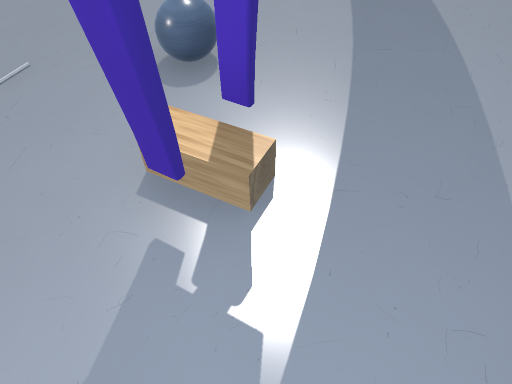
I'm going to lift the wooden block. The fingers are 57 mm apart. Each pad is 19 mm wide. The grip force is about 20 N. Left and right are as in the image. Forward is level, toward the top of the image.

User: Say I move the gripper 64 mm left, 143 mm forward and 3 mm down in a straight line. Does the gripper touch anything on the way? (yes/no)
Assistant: yes
